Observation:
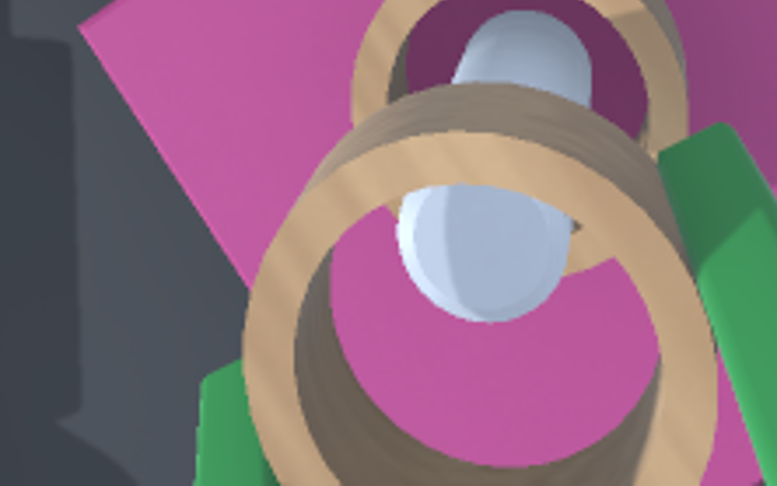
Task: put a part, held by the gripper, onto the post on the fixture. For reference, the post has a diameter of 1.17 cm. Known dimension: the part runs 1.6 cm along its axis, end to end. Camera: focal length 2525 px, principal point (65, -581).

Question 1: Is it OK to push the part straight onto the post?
Yes. It's lined up and straight, so guide it straight on.

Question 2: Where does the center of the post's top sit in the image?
(481, 240)

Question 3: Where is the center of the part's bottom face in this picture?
(495, 296)

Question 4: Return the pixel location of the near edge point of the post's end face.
(497, 175)

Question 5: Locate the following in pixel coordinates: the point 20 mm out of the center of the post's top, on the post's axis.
(457, 326)

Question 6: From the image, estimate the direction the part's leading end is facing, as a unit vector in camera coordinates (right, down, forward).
[0.24, 0.06, 0.97]

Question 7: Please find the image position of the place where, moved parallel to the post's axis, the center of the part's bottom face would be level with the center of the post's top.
(500, 274)
